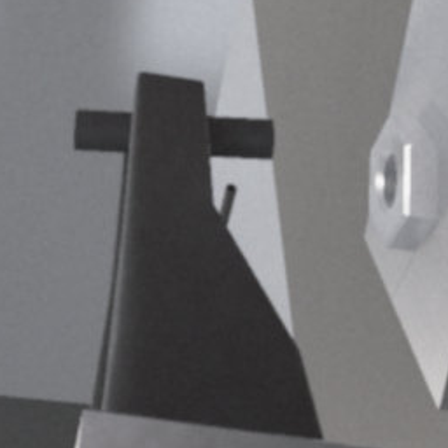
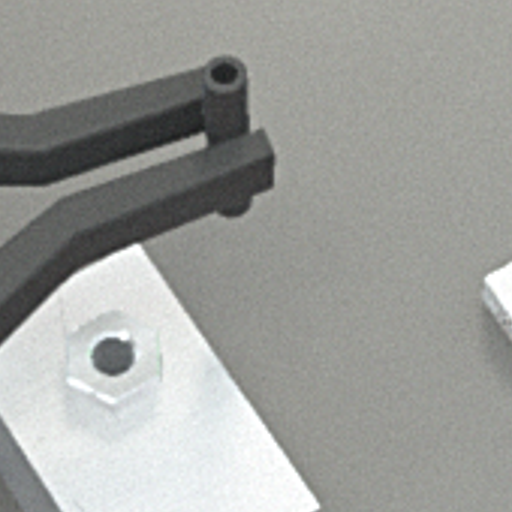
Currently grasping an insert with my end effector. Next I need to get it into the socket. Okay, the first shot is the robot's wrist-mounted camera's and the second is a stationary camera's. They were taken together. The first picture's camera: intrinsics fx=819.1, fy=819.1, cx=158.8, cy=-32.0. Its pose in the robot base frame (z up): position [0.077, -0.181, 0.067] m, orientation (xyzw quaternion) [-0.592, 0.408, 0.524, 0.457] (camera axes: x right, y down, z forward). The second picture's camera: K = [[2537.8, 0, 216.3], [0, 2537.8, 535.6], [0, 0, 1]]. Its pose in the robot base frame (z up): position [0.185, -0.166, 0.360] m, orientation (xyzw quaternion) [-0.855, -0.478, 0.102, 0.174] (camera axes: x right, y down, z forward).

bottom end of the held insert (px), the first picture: (271, 139)
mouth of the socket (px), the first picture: (386, 180)
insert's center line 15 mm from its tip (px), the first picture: (173, 134)
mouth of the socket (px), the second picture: (112, 354)
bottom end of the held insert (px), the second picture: (231, 200)
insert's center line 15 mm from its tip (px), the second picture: (228, 139)
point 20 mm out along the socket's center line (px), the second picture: (106, 287)
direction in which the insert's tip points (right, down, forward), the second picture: [0.04, 0.45, 0.89]
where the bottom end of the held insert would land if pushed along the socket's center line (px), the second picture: (231, 232)
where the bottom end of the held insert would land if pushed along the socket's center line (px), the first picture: (331, 146)
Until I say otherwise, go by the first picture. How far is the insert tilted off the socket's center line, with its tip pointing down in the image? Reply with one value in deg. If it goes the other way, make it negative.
-3
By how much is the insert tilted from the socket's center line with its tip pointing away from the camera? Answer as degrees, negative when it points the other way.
-2
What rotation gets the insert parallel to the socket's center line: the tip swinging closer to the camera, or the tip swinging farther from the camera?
farther
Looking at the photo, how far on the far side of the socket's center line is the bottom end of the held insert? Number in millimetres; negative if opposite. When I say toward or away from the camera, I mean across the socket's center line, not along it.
+26.2
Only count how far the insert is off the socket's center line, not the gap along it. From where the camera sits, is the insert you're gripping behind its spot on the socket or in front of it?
Behind
